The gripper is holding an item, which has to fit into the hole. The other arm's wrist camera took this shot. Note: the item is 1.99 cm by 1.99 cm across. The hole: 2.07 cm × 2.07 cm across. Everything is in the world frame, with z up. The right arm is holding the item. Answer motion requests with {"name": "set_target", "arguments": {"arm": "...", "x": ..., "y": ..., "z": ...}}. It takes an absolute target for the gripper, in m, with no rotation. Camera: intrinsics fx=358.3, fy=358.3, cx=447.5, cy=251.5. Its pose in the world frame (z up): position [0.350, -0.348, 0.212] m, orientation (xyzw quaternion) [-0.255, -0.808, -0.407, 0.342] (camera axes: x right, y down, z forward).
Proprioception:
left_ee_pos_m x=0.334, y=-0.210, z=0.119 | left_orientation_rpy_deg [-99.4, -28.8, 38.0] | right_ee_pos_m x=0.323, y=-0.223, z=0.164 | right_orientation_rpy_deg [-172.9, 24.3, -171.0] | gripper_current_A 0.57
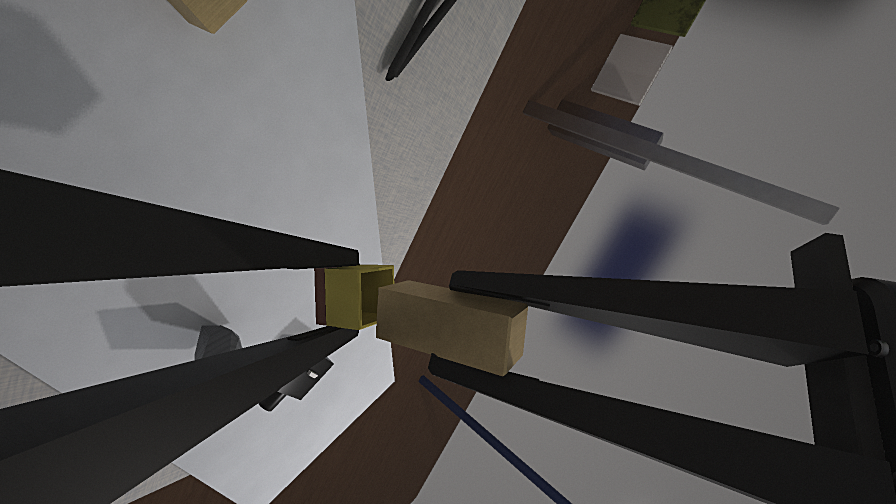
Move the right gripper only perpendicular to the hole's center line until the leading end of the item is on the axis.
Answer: {"name": "set_target", "arguments": {"arm": "right", "x": 0.320, "y": -0.226, "z": 0.162}}
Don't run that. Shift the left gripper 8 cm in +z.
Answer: {"name": "set_target", "arguments": {"arm": "left", "x": 0.334, "y": -0.210, "z": 0.199}}
